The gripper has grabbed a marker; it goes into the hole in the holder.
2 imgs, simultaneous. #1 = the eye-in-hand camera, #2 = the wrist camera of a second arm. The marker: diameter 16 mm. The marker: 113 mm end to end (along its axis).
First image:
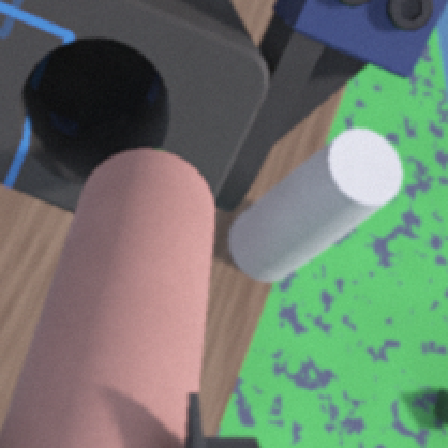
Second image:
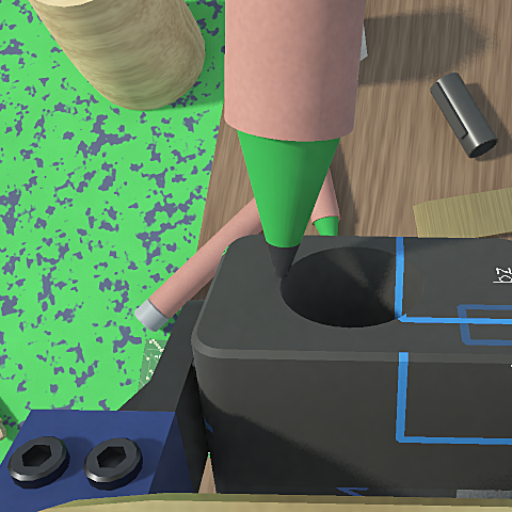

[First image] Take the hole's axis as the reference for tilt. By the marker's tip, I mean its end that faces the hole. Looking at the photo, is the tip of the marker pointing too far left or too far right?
It's pointing too far right.

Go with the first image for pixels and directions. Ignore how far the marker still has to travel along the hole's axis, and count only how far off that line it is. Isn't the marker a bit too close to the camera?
No

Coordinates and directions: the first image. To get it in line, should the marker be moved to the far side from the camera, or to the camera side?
To the camera side, 6.2 mm.

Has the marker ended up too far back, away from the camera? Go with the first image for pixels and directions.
Yes

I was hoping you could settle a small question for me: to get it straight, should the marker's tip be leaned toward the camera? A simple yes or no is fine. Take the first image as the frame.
No

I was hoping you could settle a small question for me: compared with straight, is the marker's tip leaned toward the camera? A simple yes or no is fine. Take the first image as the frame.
Yes

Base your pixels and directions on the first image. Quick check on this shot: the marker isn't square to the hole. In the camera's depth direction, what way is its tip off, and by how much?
Toward the camera, 2°

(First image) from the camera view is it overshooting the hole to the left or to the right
to the right

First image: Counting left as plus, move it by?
7.8 mm

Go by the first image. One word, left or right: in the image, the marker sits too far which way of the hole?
right
